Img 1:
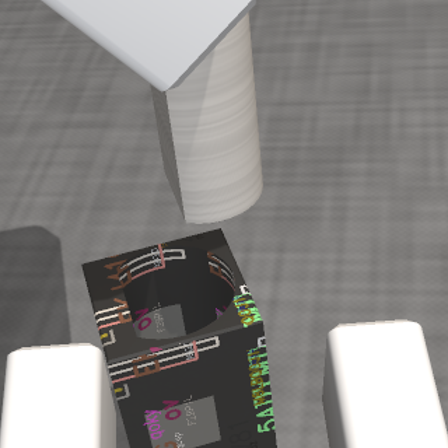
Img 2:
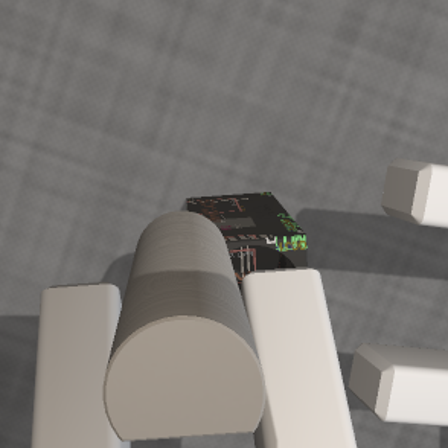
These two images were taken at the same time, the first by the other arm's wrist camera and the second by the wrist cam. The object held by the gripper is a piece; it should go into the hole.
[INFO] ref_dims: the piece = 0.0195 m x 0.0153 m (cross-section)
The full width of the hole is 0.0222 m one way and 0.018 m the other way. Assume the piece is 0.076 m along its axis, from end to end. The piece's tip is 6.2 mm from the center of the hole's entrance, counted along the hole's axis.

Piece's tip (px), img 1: (206, 190)
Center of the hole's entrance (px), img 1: (167, 290)
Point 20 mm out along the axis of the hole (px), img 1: (148, 191)
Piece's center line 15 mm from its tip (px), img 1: (196, 114)
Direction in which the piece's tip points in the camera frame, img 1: [0.10, 0.74, 0.66]
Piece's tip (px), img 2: (181, 255)
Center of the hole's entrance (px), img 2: (253, 293)
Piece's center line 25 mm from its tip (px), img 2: (182, 285)
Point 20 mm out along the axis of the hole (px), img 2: (263, 321)
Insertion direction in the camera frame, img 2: [-0.02, -0.22, 0.98]
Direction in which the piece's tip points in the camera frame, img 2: [0.00, -0.20, 0.98]
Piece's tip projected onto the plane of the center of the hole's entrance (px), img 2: (181, 249)
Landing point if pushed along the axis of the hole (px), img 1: (210, 218)
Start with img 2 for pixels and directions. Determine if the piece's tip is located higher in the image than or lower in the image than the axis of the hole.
Higher
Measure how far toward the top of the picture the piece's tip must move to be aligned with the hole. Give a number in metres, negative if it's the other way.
-0.0102
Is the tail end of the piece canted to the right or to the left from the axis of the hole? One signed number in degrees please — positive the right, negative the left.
-1
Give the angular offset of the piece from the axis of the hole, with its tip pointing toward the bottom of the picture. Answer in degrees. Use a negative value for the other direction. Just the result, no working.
1
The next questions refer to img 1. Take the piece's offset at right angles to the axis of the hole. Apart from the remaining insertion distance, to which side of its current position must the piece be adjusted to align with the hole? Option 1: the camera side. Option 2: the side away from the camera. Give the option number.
1
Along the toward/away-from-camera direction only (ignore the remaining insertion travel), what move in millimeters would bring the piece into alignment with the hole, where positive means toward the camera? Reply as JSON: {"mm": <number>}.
{"mm": 16.6}
